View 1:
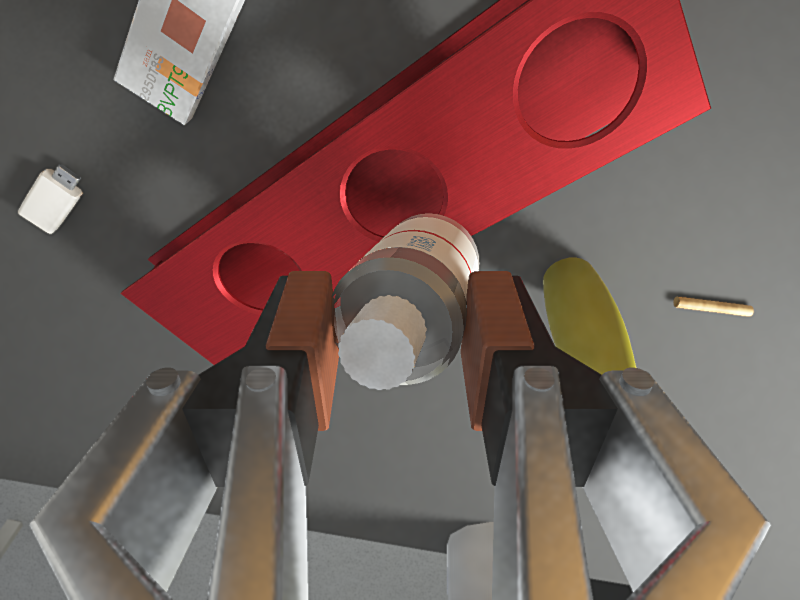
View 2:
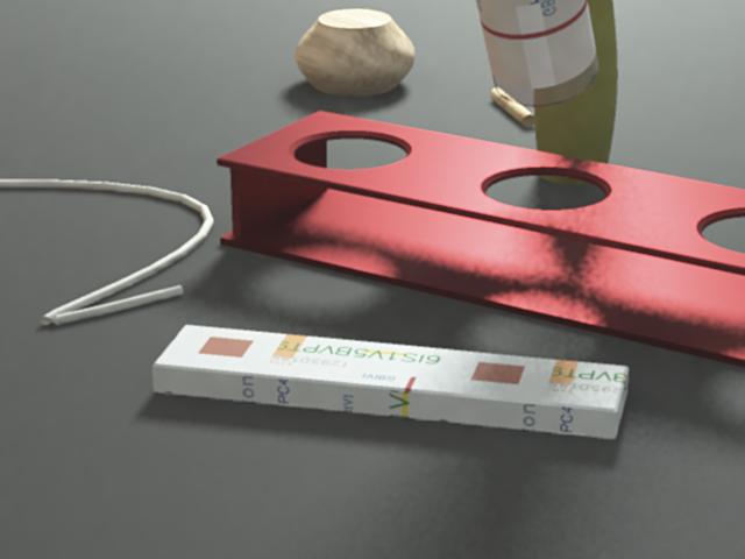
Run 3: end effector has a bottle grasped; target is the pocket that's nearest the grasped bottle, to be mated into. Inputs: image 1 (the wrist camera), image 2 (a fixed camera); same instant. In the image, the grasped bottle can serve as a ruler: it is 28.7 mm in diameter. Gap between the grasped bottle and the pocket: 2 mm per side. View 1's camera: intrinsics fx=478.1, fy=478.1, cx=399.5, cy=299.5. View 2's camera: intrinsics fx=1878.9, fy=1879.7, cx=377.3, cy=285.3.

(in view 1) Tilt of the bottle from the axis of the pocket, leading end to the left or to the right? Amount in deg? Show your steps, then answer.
Leading end at (430, 260)
50 mm back along its center line: (390, 330)
If it were straight, that would be at (429, 392)
The difference has a component of 44.0 px to the left
At about 4.8 px/mm, that's 44.0 / 4.8 = 9.2 mm
Its rear end leans asin(9.2 / 50) = 11° that way, so its leading end points to the right
Answer: right, 11 deg
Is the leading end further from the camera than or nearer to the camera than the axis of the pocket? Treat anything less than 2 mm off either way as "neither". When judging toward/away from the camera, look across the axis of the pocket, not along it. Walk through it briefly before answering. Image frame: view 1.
View 1: leading end at (430, 260), pocket at (393, 198)
View 2: leading end at (547, 80), pocket at (545, 187)
Let g be the gap along the axis, d the offset away from view 1's camera, and s the offset to the right in view 1
s ≈ 12.9 mm
In view 1 it looks 16.1 mm out along the axis: 0.47 g + 0.88 d - 0.08 s = 16.1
In view 2 it looks 29.2 mm out along the axis: 0.94 g + 0.15 d + 0.3 s = 29.2
Solving: g = 26.1 mm, d = 5.5 mm
Answer: further
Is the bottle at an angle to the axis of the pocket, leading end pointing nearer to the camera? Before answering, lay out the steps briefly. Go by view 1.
Leading end at (430, 260)
50 mm back along its center line: (390, 330)
If it were straight, that would be at (429, 392)
The difference has a component of 48.8 px nearer to the camera
At about 3.3 px/mm, that's 48.8 / 3.3 = 14.8 mm
Its rear end leans asin(14.8 / 50) = 17° that way, so its leading end points further from the camera
Answer: no
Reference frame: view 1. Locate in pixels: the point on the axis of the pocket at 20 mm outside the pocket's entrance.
(389, 230)
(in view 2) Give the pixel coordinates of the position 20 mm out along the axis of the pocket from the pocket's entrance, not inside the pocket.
(548, 117)
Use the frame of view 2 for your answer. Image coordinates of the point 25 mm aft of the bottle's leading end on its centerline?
(531, 2)
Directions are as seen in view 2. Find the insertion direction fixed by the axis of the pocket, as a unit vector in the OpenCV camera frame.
[0.00, 0.92, 0.39]
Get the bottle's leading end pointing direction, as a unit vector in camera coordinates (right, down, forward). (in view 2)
[0.22, 0.76, 0.62]
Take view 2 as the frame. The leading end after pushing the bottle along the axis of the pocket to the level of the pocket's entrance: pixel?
(544, 170)
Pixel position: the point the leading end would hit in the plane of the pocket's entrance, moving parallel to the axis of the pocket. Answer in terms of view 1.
(431, 216)
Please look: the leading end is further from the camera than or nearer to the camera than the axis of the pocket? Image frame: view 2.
further
